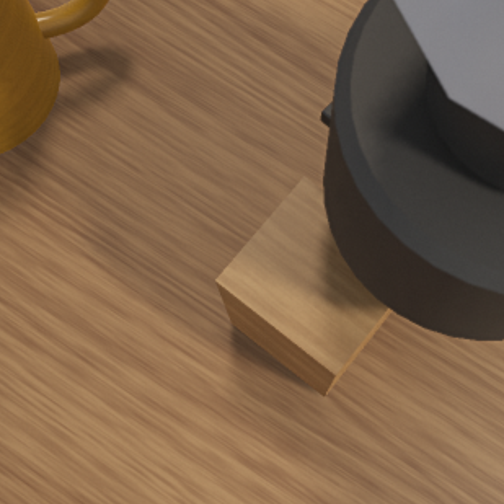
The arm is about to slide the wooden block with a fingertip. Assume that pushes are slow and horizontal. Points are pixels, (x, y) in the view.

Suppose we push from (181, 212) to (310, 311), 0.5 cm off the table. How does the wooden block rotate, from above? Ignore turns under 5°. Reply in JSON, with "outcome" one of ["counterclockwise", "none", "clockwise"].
{"outcome": "none"}
